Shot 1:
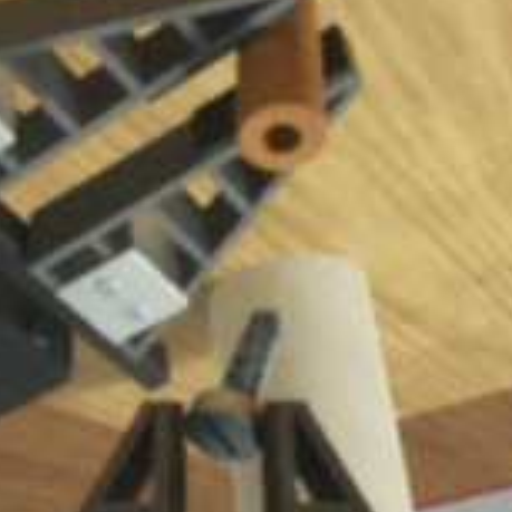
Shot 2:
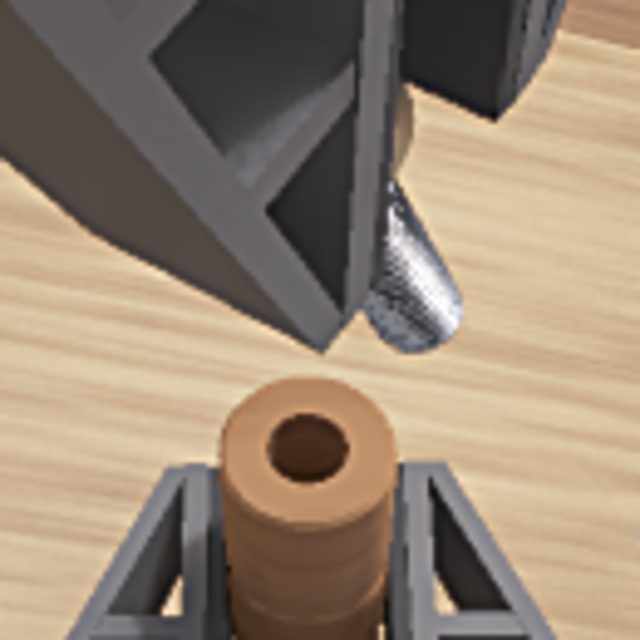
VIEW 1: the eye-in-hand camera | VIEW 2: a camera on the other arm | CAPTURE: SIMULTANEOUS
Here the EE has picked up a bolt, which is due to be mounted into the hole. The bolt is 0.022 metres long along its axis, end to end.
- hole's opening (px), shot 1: [281, 139]
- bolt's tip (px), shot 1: [268, 322]
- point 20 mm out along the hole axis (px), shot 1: [287, 246]
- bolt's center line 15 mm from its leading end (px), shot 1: [236, 398]
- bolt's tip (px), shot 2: [419, 314]
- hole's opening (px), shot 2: [307, 448]
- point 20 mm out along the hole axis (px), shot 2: [307, 274]
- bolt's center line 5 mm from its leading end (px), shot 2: [393, 273]
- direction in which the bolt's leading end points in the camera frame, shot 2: [0.37, 0.36, 0.86]
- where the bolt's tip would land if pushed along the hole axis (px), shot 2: [397, 534]
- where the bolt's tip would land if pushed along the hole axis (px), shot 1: [262, 184]
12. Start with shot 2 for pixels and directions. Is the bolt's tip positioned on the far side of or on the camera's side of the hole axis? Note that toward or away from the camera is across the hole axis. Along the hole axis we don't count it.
camera's side
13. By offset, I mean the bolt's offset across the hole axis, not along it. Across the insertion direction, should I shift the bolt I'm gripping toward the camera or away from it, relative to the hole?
I should shift it away from the camera.
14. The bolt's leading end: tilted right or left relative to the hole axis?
right
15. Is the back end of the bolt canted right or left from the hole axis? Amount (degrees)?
18° left
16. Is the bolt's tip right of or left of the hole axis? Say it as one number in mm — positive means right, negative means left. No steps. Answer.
6.3
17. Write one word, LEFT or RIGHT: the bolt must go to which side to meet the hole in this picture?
LEFT
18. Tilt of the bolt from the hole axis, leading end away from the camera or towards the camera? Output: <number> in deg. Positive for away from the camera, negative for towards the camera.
10
